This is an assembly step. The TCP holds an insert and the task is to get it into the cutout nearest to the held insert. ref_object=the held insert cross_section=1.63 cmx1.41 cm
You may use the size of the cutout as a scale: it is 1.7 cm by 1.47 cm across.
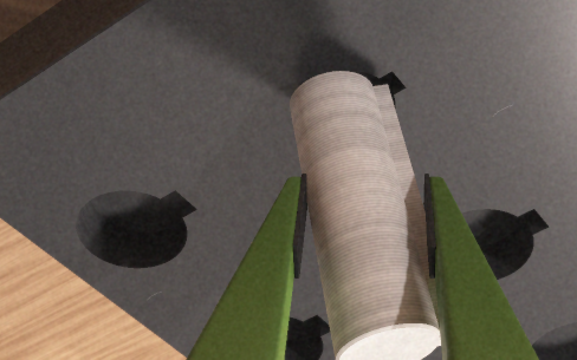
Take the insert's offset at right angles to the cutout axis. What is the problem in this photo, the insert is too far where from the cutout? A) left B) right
A
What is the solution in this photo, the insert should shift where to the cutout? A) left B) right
B
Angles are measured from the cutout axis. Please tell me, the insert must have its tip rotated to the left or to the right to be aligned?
To the right.
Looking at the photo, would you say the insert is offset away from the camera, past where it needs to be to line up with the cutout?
No
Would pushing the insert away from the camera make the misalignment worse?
No
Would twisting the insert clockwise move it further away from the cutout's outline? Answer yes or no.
Yes
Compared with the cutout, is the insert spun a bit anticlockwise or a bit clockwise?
clockwise
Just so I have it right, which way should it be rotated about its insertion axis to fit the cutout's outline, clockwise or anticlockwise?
Anticlockwise
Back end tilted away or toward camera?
away
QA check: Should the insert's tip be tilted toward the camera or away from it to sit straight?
The tip should be tilted 14° away from the camera.
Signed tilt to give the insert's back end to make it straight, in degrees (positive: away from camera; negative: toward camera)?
-14°
